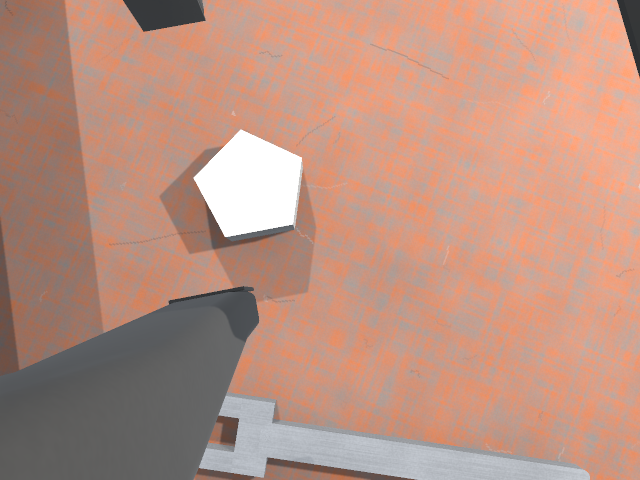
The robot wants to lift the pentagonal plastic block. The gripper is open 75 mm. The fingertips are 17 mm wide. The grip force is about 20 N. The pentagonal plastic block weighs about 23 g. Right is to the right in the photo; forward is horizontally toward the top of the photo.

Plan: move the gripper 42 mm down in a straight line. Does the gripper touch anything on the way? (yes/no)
no
